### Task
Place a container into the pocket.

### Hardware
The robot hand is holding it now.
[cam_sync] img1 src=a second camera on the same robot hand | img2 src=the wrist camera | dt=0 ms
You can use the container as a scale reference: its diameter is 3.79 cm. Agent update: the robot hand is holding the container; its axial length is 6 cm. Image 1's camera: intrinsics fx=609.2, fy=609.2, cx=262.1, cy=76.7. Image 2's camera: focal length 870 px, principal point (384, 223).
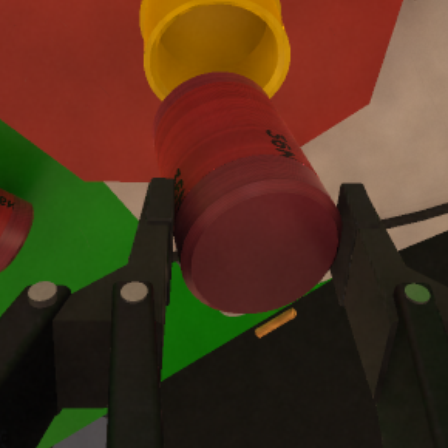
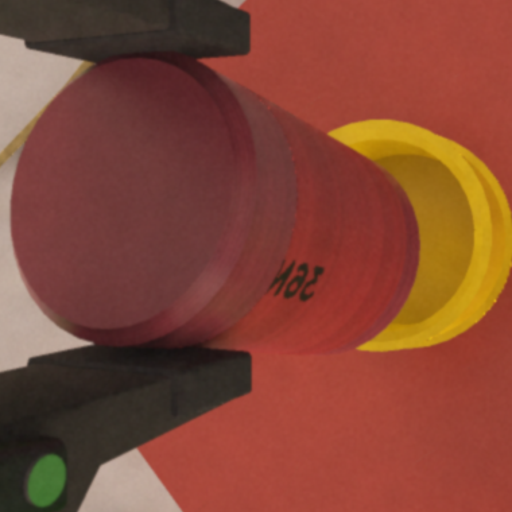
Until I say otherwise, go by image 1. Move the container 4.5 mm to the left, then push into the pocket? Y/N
No. That move goes the wrong way. Tilt the container's rear end 7.8° to the left and 7.8° away from the viewer, pivoting on its leading end. Move the container 4.5 mm to the right. Then slide it straight in.
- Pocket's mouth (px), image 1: (218, 62)
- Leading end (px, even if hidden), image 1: (213, 125)
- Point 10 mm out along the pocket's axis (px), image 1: (220, 77)
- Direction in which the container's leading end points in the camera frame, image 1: [-0.27, -0.42, 0.87]
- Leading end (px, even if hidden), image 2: (328, 252)
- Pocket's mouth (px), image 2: (376, 234)
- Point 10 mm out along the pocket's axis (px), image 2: (364, 233)
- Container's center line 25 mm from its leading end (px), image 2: (259, 232)
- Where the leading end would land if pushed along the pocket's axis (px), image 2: (375, 255)
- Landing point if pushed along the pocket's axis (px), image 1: (205, 61)
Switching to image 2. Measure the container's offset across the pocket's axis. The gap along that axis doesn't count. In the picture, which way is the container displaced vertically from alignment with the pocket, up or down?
Down
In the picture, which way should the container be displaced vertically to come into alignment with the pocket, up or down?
Up
